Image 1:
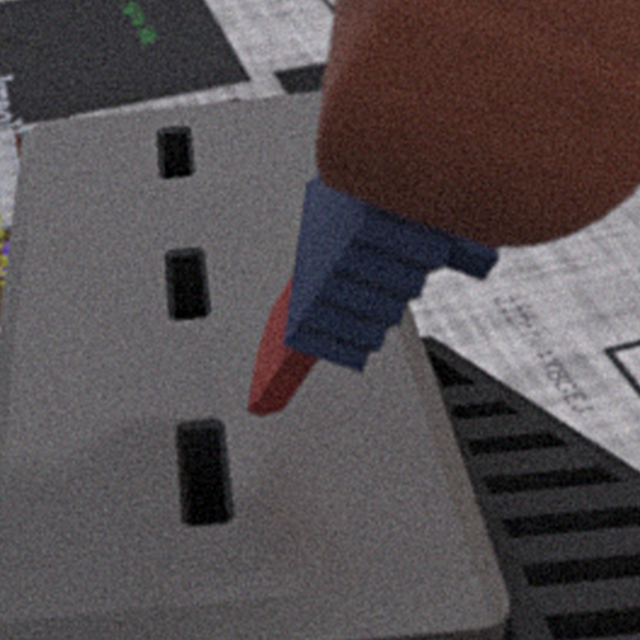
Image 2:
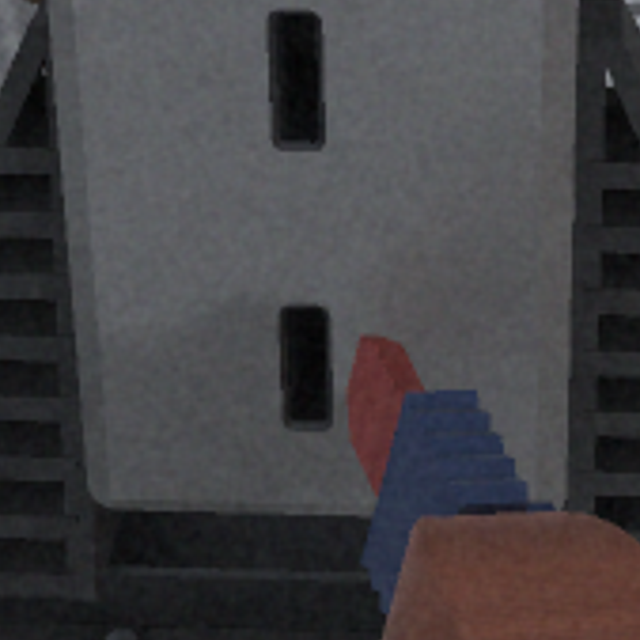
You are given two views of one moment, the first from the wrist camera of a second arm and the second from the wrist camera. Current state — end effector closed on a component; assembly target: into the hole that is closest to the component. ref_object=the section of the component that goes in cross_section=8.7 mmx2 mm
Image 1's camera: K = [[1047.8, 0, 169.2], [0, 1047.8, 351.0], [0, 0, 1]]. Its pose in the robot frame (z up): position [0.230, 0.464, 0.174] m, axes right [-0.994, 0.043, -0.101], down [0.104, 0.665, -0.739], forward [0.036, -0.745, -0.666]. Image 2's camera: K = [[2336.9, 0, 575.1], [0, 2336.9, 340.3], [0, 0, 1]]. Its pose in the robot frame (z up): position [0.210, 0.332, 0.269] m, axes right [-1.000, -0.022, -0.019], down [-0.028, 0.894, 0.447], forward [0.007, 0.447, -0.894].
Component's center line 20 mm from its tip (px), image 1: (380, 197)
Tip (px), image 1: (258, 386)
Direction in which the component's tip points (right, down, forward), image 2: [-0.36, -0.59, 0.73]

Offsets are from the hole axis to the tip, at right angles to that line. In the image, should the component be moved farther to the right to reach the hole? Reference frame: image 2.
No

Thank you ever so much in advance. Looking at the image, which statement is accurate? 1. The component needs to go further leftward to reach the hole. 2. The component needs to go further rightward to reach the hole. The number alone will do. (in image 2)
1
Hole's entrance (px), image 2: (306, 369)
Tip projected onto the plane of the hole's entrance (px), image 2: (367, 332)

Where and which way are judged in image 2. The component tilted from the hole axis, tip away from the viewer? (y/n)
No
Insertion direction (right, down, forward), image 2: [0.02, -0.45, 0.89]
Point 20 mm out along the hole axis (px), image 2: (270, 506)

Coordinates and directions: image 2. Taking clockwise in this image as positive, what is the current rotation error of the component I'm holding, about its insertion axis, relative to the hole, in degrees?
+12°

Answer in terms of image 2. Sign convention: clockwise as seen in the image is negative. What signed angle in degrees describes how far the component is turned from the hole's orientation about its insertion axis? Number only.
-12
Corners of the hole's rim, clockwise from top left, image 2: (284, 310), (323, 311), (327, 425), (289, 424)
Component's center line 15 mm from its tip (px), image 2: (426, 496)
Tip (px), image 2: (360, 363)
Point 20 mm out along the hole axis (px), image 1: (179, 253)
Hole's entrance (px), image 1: (203, 469)
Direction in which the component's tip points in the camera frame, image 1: [-0.29, 0.58, 0.76]

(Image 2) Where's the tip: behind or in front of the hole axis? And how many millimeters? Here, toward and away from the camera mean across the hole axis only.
4 mm in front

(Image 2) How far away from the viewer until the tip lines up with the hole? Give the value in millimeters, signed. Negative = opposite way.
+4
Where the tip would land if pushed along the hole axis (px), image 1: (260, 433)

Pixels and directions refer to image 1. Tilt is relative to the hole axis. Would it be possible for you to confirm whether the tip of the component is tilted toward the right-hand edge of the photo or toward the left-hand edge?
It is tilted toward the left-hand edge.

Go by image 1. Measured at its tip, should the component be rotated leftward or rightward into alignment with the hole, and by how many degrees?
Rightward, 22°
